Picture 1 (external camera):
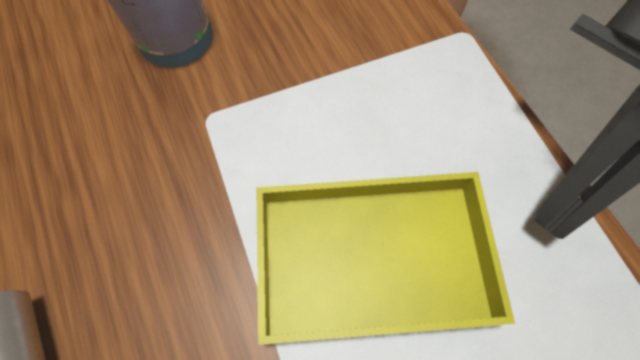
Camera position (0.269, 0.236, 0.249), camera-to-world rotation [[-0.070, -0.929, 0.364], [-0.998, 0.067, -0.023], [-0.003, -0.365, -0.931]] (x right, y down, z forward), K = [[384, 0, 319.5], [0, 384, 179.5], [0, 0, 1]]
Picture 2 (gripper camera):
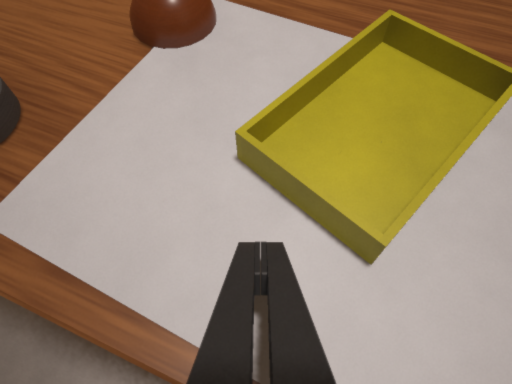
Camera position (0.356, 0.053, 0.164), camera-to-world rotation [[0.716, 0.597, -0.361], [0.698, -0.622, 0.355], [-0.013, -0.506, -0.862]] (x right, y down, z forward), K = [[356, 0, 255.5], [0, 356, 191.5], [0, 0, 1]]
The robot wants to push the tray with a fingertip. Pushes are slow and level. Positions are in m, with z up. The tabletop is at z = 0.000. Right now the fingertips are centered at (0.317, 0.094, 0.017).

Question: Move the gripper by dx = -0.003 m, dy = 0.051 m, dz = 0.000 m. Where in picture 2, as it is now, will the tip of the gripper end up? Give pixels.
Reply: (328, 176)

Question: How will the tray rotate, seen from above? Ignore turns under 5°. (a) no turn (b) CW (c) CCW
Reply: a

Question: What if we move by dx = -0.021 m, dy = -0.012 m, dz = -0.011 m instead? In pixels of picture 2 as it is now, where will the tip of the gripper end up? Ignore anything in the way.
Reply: (212, 248)

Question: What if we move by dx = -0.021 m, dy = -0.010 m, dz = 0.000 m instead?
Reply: (211, 235)
